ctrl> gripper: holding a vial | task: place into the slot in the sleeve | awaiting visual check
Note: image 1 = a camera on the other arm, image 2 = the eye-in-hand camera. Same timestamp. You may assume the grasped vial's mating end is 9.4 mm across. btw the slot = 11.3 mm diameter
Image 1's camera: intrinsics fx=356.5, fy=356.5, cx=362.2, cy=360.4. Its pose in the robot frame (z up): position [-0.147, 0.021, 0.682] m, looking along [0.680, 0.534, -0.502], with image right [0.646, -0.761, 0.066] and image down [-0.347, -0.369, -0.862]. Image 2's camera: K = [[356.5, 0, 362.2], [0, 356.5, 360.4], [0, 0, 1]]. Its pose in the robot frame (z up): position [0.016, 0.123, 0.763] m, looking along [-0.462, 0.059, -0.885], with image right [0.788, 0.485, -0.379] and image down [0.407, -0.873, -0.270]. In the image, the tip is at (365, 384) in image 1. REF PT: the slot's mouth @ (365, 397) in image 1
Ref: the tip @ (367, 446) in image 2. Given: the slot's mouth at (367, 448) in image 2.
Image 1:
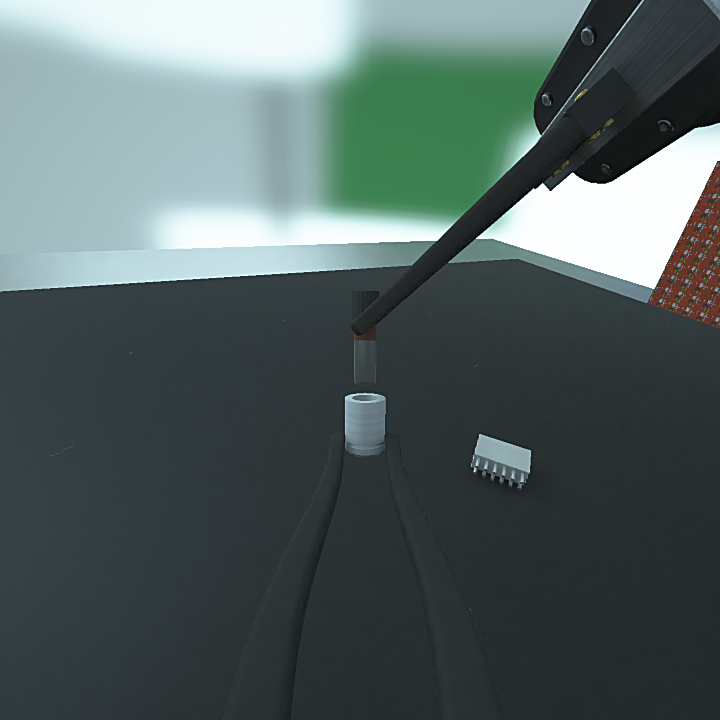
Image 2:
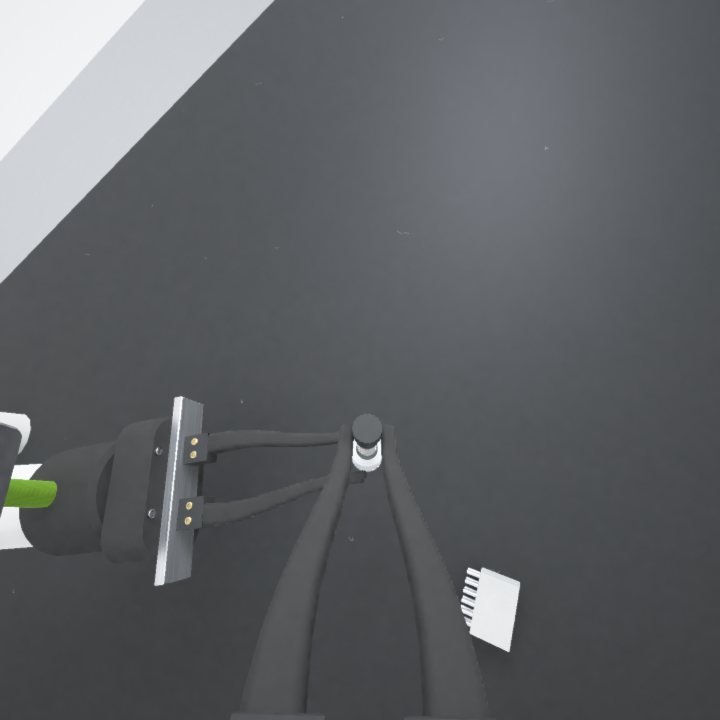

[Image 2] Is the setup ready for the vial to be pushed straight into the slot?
Yes. It's lined up and straight, so push it straight in.
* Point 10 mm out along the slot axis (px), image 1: (365, 374)
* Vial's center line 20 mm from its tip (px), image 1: (365, 337)
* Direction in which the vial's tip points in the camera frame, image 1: [0.00, 0.99, 0.14]
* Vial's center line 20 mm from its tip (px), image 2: (367, 438)
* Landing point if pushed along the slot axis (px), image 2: (367, 448)
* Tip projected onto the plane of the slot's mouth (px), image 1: (365, 397)
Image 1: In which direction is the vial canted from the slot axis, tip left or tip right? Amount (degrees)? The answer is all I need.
0 deg
